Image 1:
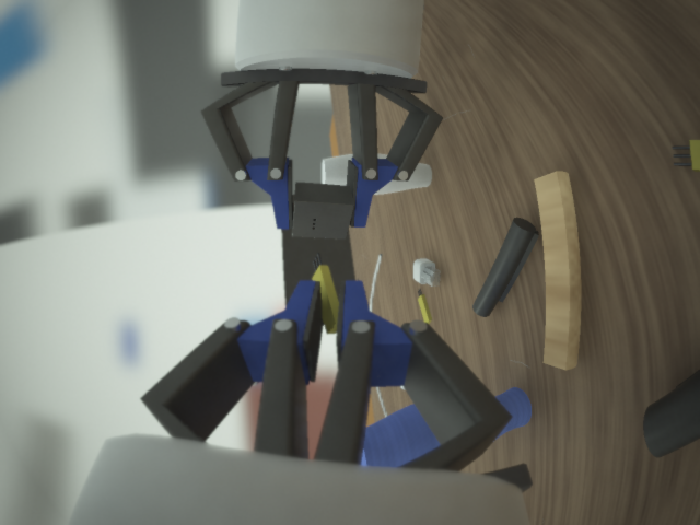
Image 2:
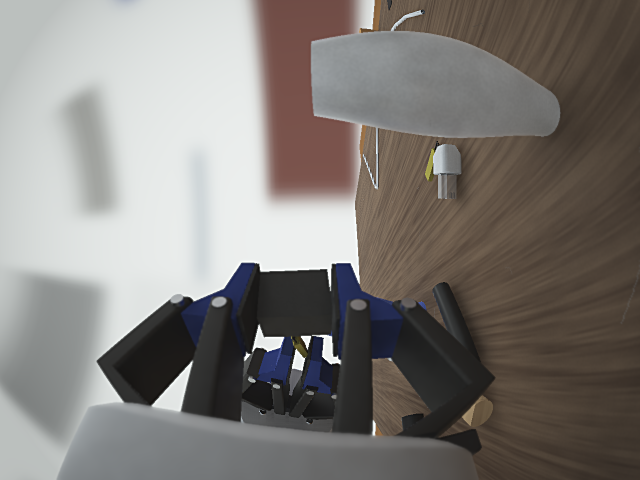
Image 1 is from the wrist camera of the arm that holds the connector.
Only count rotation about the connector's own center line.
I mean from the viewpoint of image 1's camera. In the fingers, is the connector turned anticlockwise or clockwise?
Clockwise
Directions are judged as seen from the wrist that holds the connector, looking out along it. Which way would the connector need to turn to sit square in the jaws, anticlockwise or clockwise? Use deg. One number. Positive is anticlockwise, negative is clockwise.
28
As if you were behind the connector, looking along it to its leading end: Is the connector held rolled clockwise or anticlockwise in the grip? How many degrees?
28° clockwise
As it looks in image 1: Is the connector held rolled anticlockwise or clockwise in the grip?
Clockwise
